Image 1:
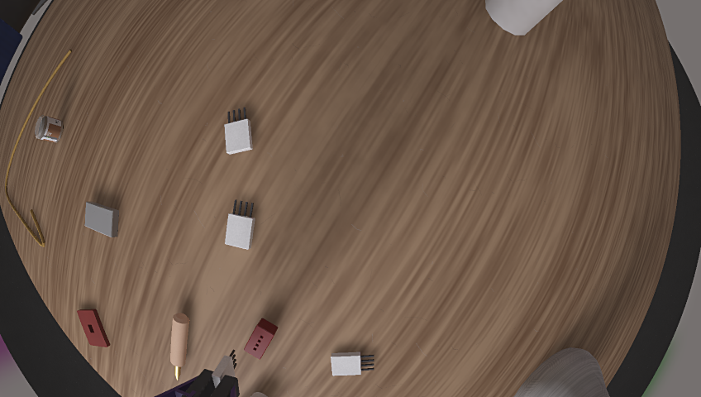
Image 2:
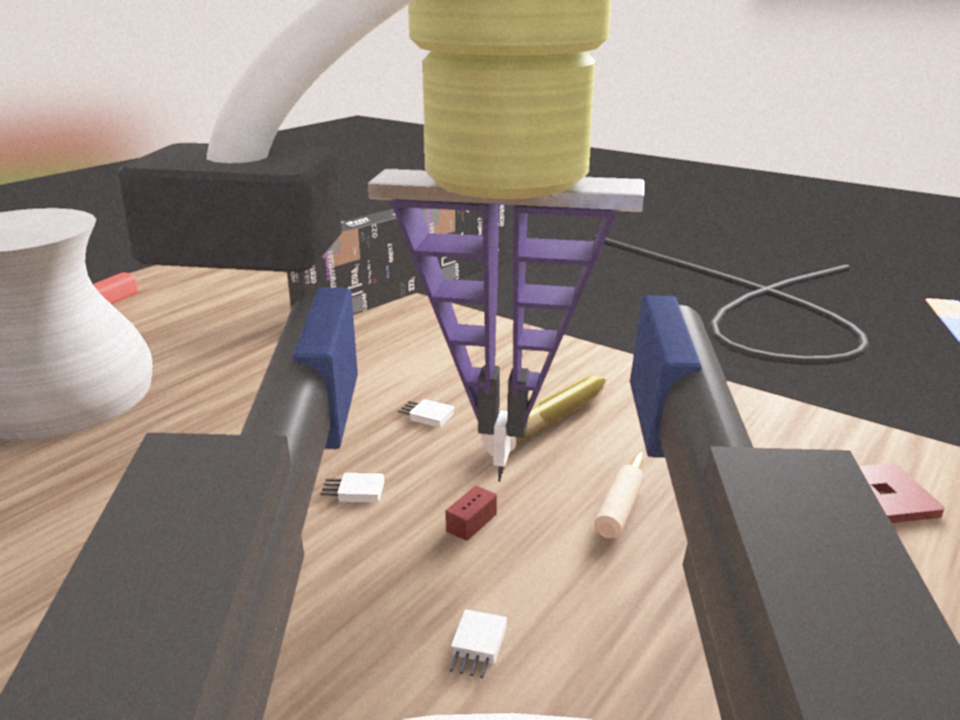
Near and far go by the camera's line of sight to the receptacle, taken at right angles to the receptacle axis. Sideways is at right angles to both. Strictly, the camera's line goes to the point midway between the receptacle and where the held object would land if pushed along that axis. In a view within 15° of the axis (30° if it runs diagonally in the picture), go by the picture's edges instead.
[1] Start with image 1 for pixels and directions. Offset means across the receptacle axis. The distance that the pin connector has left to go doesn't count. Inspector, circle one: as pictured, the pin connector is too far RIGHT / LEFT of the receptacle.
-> Left
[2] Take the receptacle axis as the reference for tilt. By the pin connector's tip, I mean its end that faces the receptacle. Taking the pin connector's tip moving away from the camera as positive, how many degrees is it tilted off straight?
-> -5°
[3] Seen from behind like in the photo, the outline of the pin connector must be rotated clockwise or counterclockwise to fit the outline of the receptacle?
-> clockwise
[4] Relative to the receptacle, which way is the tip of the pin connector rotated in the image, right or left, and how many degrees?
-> Left, 3 degrees
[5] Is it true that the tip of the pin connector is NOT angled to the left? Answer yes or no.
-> no
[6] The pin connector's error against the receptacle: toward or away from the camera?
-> Away
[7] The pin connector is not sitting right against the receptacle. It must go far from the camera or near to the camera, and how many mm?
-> Near to the camera, by 11.6 mm.
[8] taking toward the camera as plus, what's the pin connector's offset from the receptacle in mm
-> -11.6 mm
